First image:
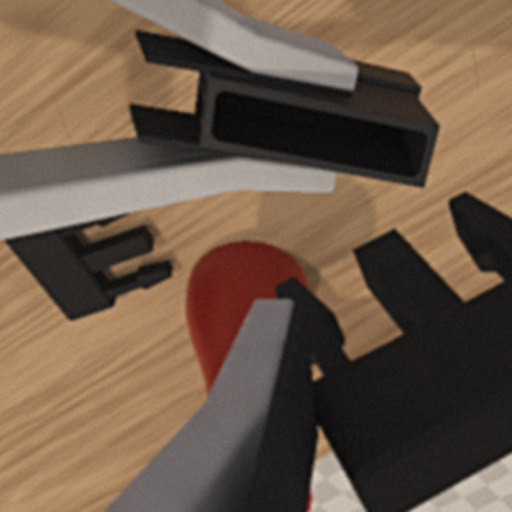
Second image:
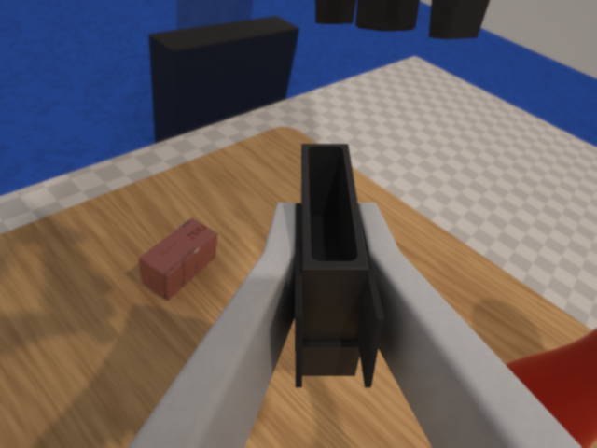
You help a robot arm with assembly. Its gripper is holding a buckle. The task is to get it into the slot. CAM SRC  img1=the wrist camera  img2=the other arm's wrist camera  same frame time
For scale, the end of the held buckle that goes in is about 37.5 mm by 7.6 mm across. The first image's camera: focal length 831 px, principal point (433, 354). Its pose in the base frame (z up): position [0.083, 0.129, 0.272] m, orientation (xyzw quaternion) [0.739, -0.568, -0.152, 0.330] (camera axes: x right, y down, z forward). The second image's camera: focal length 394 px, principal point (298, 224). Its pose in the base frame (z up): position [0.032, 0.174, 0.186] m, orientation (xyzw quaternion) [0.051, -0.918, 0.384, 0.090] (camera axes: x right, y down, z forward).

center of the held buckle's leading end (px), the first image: (379, 256)
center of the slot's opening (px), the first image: (322, 136)
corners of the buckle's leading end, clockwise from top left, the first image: (272, 286), (467, 189), (478, 229), (291, 324)
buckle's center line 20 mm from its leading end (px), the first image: (434, 320)
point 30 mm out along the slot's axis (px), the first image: (341, 190)
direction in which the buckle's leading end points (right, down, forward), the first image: [-0.43, -0.53, 0.74]
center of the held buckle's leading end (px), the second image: (384, 29)
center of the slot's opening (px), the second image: (329, 194)
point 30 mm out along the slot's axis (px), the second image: (339, 60)
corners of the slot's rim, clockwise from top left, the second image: (307, 146), (342, 146), (358, 261), (311, 261)
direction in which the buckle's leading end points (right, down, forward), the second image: [-0.02, 0.86, 0.51]
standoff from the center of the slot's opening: 3.26 cm
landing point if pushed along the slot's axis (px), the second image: (363, 174)
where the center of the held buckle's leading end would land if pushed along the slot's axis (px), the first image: (352, 188)
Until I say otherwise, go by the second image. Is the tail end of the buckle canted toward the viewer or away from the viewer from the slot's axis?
away
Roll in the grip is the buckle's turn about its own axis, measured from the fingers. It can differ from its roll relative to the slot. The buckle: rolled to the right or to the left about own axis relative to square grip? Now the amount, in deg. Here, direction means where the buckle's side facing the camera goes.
right, 16 degrees
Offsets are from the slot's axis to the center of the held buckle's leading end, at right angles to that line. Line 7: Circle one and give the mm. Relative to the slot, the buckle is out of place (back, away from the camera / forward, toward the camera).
Back, away from the camera, 8.7 mm
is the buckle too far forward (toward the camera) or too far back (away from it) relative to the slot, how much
too far back, 8.7 mm
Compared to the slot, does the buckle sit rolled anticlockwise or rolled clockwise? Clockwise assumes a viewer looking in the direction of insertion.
anticlockwise
